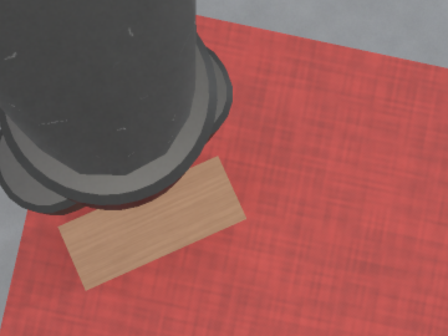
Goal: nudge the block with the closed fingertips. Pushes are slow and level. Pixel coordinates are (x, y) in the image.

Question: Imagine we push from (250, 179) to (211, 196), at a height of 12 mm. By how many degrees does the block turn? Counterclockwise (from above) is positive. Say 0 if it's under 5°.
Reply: 0
